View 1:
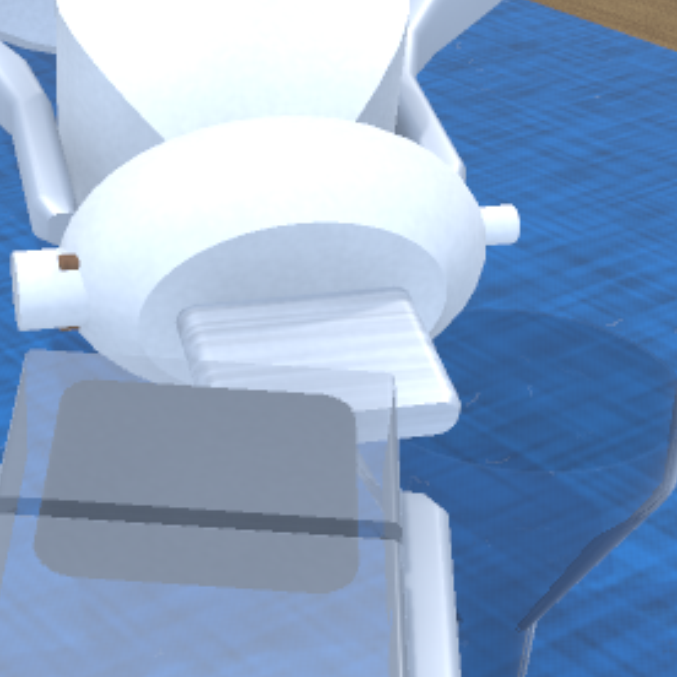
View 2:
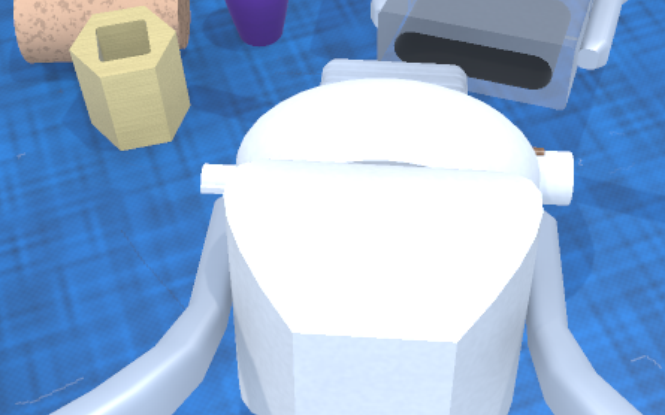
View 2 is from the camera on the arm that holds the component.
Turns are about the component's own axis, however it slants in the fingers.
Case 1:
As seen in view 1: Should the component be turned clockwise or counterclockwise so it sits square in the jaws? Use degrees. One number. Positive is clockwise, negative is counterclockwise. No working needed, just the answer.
0
